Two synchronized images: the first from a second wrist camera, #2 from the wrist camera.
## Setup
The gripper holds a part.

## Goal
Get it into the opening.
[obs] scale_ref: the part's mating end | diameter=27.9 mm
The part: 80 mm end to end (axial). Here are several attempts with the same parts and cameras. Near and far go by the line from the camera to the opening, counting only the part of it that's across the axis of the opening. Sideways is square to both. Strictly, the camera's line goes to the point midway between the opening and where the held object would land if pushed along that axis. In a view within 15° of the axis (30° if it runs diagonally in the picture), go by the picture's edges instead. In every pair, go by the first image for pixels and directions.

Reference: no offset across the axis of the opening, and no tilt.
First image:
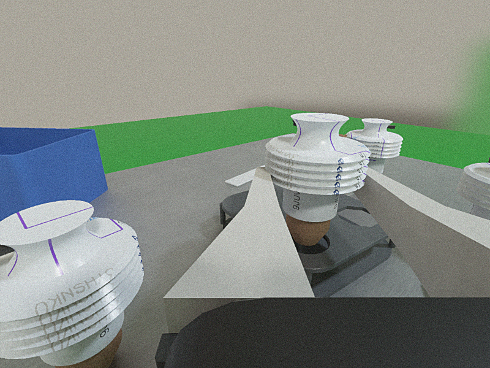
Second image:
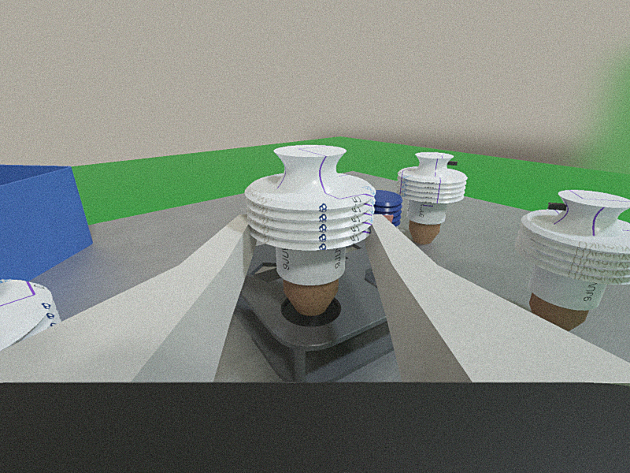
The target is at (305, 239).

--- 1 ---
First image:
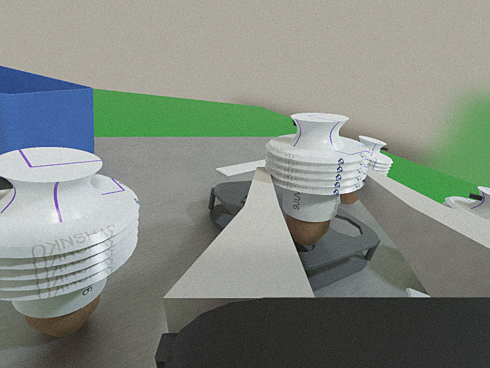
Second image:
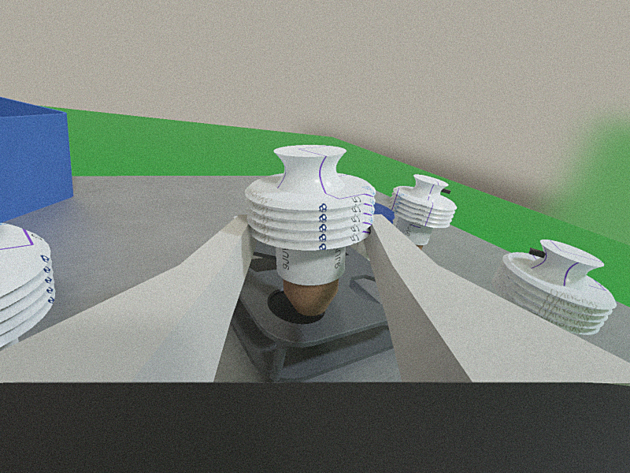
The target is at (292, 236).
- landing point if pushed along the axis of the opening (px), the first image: (304, 242)
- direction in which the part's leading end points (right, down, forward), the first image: [0.00, 0.92, 0.40]

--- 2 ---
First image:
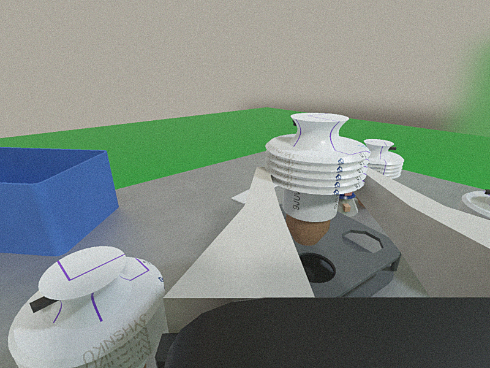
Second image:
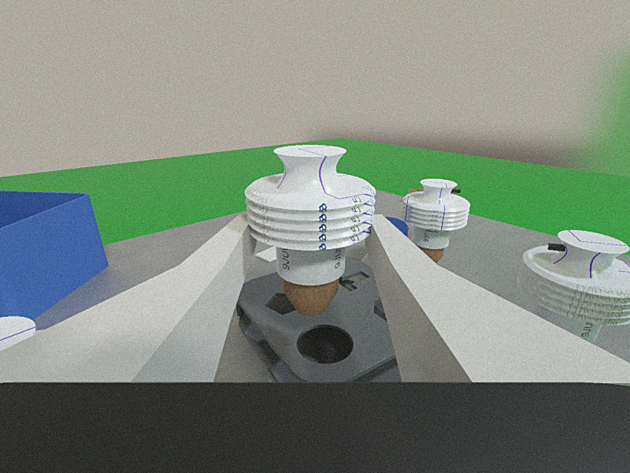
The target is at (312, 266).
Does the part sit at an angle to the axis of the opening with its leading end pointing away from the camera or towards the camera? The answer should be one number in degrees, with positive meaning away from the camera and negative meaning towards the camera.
0
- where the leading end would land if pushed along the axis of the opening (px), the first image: (302, 267)
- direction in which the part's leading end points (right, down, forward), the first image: [0.00, 0.92, 0.40]

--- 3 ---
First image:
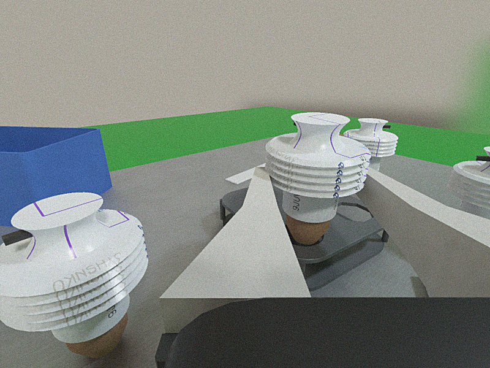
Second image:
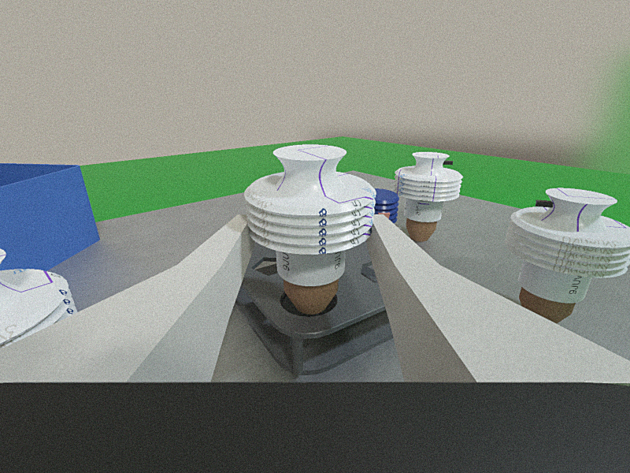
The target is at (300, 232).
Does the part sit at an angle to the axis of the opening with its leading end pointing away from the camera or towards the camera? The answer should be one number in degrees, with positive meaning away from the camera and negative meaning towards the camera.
3
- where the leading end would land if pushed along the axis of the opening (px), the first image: (304, 238)
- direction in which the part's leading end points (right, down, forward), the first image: [0.00, 0.90, 0.44]

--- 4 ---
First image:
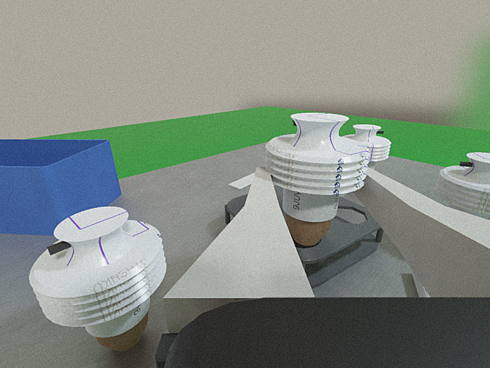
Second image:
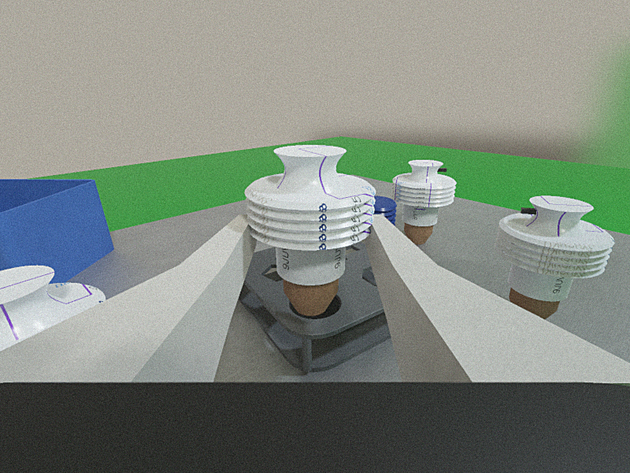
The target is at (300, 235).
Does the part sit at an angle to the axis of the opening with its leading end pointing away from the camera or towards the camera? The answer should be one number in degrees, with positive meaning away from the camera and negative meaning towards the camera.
0
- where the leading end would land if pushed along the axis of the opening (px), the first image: (304, 255)
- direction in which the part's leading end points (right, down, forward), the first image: [0.00, 0.92, 0.40]

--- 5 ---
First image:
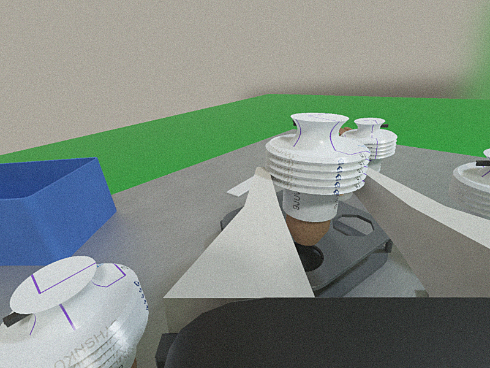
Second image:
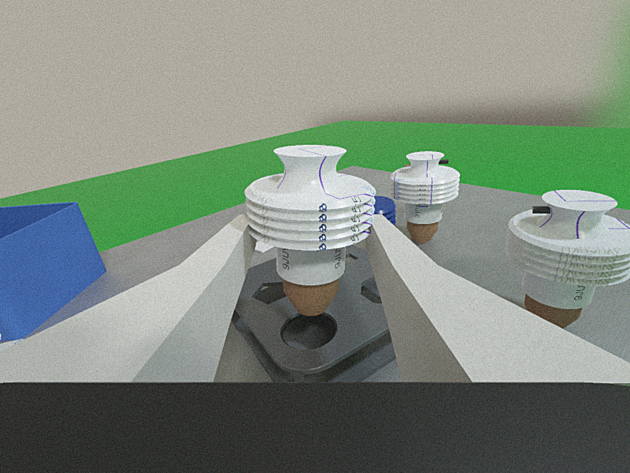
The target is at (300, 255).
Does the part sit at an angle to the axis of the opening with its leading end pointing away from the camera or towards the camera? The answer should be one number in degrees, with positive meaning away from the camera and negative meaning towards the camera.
-3
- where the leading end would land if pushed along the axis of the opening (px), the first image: (305, 257)
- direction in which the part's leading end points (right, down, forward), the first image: [0.00, 0.92, 0.40]
